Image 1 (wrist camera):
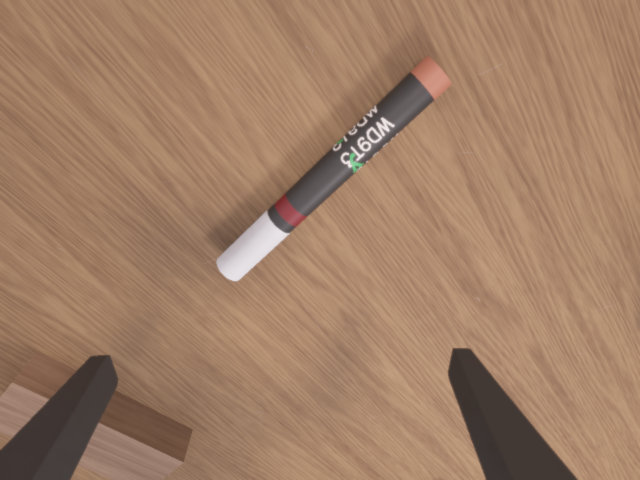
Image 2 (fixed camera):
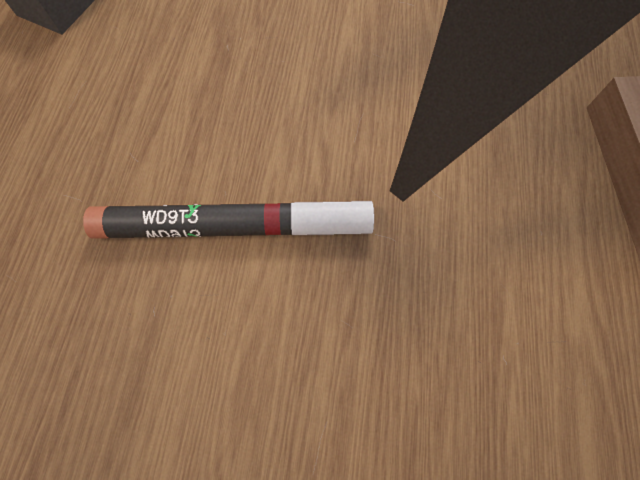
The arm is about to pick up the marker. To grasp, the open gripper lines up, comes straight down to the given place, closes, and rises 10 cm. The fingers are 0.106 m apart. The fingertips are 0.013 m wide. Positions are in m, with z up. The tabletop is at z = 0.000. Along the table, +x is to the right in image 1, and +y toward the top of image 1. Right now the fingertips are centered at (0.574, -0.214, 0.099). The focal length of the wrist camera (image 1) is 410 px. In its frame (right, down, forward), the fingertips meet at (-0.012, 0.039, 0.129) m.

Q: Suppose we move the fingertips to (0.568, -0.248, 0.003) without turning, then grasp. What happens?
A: A finger catches its edge, and pushes it aside.

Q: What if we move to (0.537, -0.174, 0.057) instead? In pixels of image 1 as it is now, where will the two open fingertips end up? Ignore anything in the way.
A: (28, 195) and (328, 191)

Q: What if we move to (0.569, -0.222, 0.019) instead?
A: (173, 254) and (387, 251)
